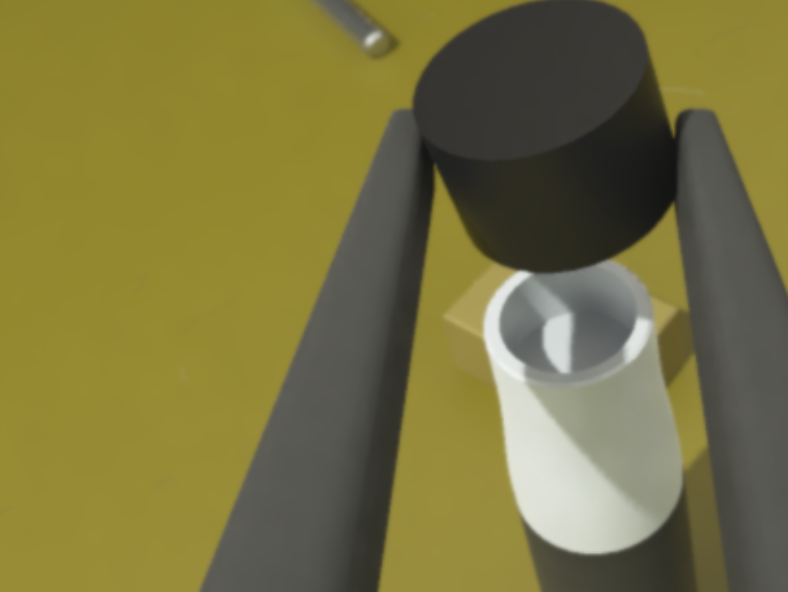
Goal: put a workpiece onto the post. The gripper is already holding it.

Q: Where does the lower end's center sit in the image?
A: [570, 186]
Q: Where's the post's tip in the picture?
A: [567, 315]
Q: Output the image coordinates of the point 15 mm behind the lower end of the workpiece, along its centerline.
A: [539, 104]
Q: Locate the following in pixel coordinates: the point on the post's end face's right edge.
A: [648, 300]
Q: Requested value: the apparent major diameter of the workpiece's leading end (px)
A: 226
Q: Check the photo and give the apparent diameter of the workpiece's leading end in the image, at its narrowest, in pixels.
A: 154
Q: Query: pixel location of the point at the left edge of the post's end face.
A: [487, 330]
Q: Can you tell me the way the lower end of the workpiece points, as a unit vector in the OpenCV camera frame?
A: [0.27, 0.75, 0.60]
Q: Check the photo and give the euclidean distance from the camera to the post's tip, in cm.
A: 18.5 cm
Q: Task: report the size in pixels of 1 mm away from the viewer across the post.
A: 5.2
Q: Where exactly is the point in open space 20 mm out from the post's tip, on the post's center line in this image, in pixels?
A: [549, 221]
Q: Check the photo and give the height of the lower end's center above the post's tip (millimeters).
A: 29
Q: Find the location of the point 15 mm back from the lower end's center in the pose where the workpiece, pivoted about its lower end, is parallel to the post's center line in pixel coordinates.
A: [555, 100]
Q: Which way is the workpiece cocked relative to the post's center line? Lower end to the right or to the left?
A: Right
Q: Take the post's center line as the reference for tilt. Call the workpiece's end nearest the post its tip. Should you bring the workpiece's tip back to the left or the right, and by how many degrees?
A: The left, 8°
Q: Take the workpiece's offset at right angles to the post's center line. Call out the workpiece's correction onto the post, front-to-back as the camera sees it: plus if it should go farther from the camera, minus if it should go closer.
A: +3 mm
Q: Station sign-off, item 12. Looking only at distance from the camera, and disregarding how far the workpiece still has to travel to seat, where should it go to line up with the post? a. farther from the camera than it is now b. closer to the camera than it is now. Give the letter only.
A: a
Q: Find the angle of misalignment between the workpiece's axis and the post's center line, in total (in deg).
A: 8
